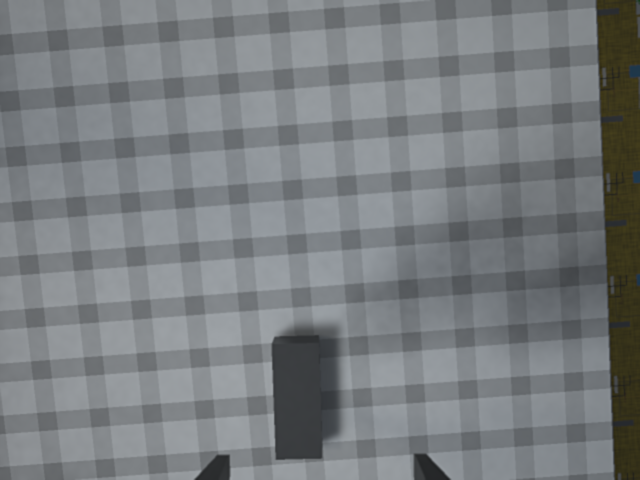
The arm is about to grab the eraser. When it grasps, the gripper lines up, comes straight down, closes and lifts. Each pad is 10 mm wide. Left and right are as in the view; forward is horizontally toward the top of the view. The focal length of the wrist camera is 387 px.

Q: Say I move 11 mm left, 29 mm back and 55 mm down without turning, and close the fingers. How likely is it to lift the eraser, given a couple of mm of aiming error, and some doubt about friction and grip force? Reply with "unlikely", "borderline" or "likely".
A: likely
